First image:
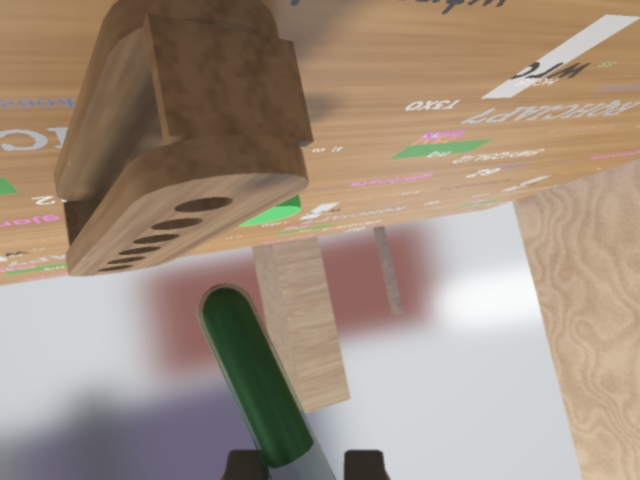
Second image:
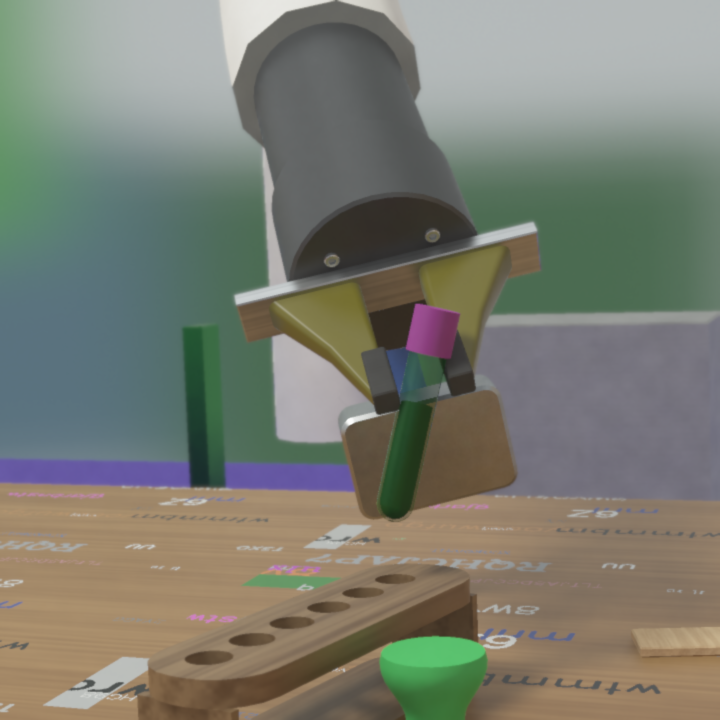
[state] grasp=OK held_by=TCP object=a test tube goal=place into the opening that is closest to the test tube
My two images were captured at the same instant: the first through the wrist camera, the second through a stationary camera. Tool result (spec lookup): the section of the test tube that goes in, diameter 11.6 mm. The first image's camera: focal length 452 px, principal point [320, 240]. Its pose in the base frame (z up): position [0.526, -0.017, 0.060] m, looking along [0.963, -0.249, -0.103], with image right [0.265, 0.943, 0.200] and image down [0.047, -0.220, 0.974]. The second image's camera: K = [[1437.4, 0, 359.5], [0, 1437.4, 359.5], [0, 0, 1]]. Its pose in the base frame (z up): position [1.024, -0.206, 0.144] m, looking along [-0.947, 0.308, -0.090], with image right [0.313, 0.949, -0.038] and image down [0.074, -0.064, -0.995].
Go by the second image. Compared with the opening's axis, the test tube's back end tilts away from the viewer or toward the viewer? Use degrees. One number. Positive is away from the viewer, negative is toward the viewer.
0
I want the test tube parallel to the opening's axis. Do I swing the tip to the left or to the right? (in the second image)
Right
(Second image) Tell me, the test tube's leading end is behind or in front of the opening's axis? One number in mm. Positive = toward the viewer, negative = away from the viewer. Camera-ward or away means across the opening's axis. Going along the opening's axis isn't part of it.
-2
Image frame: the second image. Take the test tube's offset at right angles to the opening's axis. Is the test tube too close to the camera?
No.
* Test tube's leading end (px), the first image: [214, 286]
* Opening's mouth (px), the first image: [204, 205]
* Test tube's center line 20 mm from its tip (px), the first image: [255, 374]
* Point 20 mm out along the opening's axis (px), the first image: [220, 296]
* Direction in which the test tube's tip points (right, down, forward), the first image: [-0.44, -0.90, 0.09]
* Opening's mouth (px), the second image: [395, 579]
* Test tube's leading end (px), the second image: [391, 521]
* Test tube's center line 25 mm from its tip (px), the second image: [408, 442]
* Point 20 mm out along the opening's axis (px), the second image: [392, 515]
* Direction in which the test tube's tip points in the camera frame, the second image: [-0.21, 0.97, 0.09]
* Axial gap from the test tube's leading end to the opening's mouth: 18 mm
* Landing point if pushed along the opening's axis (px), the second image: [393, 577]
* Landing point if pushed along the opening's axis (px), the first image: [200, 203]
